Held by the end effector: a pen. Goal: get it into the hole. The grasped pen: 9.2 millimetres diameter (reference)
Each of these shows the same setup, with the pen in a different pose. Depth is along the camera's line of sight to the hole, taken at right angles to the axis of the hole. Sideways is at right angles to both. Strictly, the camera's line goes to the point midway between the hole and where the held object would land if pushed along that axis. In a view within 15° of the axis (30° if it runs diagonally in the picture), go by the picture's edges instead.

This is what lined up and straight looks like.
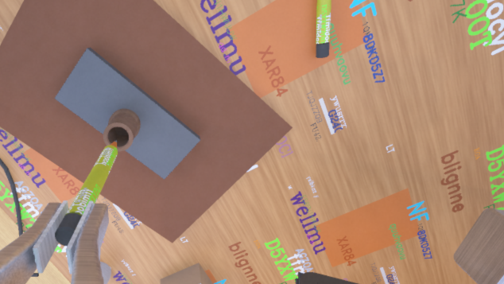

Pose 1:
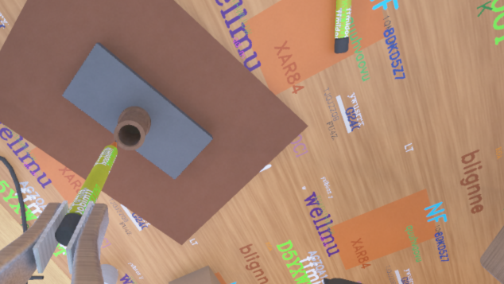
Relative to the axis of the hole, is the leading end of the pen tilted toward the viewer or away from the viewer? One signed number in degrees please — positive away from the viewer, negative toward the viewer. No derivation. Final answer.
0
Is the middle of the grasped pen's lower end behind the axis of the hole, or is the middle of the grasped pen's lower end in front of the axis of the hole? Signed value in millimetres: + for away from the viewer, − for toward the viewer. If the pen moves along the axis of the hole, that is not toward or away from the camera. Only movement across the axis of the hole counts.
7.7
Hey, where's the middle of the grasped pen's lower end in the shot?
(116, 140)
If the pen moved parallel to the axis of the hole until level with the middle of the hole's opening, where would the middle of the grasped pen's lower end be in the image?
(116, 140)

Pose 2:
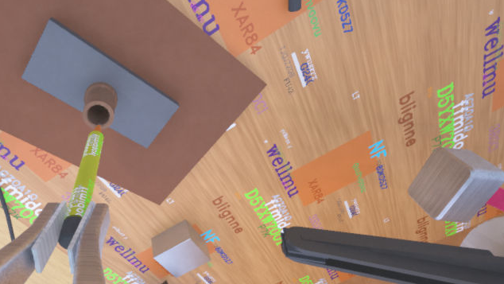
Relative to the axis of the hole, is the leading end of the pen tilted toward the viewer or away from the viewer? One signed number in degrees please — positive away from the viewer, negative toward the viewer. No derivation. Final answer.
1
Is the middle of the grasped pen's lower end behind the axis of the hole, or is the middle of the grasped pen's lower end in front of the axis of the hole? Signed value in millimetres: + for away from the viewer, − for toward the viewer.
0.6
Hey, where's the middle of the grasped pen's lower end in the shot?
(99, 123)
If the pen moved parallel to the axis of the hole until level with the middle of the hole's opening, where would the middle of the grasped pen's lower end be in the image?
(100, 116)

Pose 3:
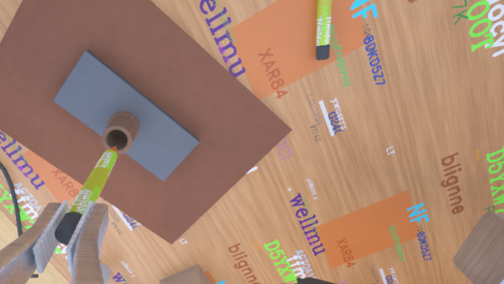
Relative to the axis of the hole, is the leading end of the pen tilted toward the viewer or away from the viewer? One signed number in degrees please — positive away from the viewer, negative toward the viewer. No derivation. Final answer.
3
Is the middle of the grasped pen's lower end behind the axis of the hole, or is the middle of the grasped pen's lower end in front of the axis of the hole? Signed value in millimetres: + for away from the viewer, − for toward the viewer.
1.8
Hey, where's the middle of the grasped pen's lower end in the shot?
(115, 146)
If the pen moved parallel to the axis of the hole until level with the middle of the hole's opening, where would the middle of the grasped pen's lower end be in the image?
(117, 143)

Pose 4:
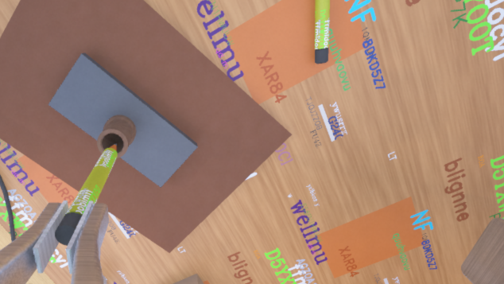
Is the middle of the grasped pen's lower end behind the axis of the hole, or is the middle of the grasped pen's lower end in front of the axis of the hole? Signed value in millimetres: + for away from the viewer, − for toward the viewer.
-1.3
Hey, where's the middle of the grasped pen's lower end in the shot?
(115, 144)
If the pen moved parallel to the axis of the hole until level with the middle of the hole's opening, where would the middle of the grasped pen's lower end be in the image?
(115, 144)
